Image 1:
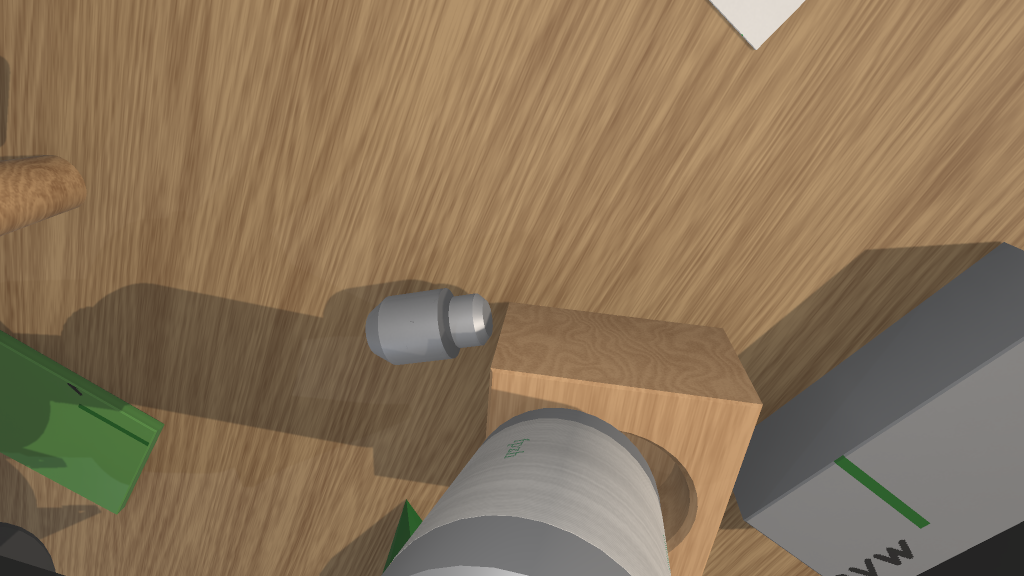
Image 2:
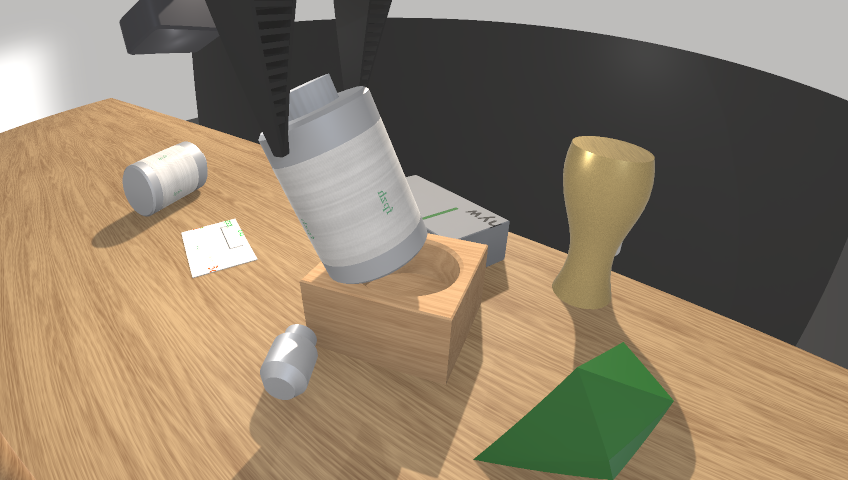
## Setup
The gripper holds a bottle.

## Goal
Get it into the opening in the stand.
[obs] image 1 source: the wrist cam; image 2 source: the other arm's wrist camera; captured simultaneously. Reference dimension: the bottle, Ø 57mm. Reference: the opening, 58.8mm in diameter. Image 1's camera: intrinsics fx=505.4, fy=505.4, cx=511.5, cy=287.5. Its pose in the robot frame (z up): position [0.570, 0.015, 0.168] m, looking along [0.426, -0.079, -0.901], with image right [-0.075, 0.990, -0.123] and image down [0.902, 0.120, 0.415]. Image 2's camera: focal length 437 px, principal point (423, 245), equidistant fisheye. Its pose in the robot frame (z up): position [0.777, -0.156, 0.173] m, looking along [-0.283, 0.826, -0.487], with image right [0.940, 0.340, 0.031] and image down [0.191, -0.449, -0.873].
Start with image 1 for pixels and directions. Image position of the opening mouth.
(597, 504)
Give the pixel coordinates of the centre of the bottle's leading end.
(560, 499)
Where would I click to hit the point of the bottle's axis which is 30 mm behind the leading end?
(545, 557)
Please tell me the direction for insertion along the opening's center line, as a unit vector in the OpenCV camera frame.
[0.12, -0.42, 0.90]
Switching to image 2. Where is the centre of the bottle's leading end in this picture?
(378, 252)
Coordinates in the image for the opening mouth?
(407, 263)
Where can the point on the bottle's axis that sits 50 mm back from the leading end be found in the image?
(338, 169)
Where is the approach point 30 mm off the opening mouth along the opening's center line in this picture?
(408, 214)
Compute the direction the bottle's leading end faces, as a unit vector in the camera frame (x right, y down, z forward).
[0.34, 0.82, 0.46]
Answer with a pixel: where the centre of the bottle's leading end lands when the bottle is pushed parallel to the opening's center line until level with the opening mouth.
(378, 270)
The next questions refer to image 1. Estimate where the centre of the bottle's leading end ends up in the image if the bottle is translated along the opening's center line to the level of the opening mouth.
(562, 471)
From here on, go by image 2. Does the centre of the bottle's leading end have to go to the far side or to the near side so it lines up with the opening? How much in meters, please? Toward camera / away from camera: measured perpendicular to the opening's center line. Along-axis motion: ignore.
Far side, 0.0072 m
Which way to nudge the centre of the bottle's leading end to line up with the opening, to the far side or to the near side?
Far side
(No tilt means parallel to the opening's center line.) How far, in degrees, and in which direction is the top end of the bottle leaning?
22° to the left
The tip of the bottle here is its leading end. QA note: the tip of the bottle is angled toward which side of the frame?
Right
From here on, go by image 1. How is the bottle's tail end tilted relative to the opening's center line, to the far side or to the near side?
Near side
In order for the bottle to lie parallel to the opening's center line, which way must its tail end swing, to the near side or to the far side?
Far side
